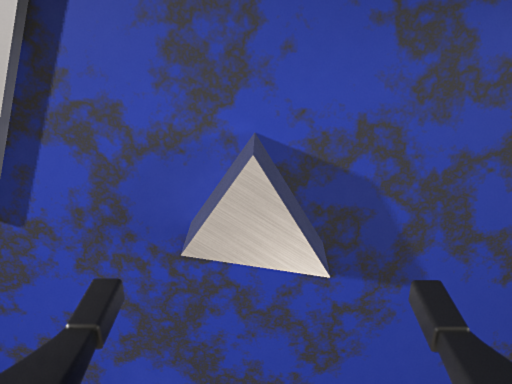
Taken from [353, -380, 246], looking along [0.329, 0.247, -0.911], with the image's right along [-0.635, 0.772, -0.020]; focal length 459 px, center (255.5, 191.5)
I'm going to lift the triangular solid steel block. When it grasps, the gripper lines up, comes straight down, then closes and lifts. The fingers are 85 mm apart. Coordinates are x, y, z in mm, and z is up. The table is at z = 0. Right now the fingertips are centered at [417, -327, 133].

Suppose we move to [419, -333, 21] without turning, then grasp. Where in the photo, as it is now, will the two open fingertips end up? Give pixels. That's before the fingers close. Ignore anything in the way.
[173, 155] and [337, 155]

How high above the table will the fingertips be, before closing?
21 mm

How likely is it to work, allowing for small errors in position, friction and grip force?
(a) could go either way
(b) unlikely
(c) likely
b

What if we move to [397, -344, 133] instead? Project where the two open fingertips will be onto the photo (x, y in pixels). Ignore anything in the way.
[110, 210] and [420, 211]

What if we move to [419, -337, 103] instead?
[120, 227] and [360, 228]
